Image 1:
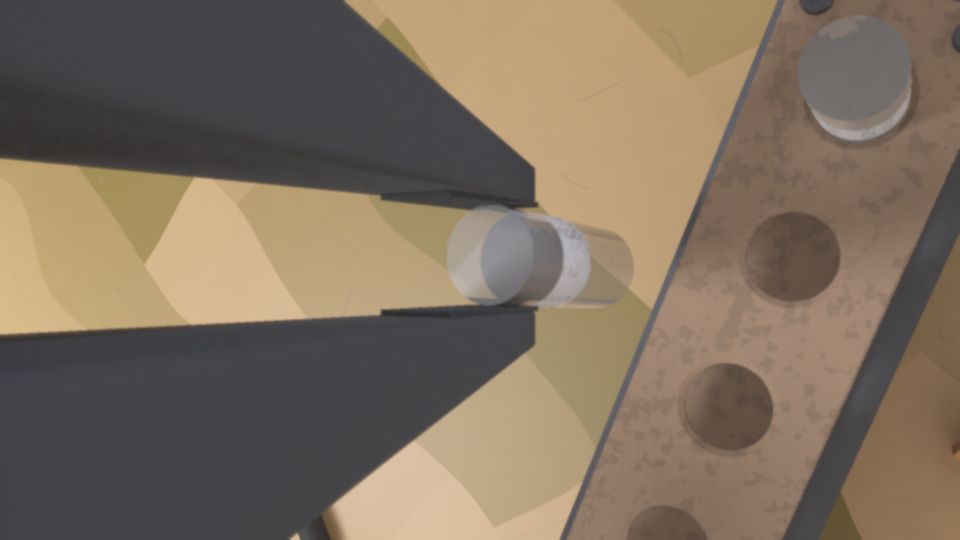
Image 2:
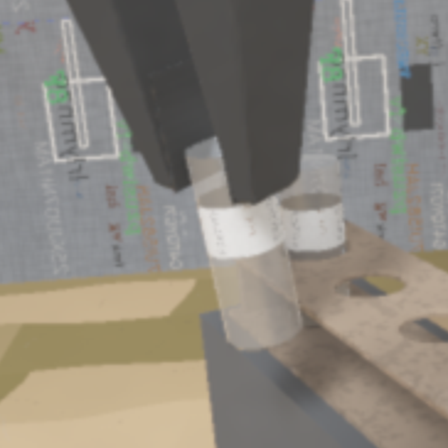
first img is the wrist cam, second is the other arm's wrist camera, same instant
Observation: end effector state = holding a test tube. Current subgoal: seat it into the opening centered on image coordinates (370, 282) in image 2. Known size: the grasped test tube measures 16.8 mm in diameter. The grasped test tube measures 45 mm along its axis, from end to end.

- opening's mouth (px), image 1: [791, 256]
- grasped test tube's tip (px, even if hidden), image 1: [597, 268]
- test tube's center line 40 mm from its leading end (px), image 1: [502, 256]
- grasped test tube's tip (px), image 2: [265, 334]
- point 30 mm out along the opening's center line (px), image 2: [361, 166]
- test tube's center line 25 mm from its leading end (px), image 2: [243, 231]
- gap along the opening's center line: 0.9 mm
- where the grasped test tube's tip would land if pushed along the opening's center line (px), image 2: [266, 338]
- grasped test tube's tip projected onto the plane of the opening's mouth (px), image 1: [599, 268]

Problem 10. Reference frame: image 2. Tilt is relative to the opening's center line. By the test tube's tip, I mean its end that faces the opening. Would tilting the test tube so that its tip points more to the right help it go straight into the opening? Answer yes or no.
no

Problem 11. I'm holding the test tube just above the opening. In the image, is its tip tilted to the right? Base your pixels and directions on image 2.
Yes

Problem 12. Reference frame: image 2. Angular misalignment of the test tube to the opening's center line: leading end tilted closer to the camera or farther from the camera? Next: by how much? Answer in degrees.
farther, 2 degrees

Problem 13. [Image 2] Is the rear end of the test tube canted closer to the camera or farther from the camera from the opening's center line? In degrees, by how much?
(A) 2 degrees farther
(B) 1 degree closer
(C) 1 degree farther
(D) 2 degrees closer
D

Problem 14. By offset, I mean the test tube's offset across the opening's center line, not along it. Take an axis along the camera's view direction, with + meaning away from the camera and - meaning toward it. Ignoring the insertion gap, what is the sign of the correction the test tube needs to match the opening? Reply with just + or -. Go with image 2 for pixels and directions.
+

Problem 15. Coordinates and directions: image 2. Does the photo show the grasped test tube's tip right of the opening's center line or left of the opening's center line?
left

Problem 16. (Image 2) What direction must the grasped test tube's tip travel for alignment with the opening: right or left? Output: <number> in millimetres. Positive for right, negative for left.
25.3

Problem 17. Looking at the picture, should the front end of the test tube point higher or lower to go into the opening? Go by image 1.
higher

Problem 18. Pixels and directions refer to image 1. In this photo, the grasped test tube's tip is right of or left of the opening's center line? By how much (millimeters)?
left, 38.5 mm

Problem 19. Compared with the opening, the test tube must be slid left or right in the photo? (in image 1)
Right
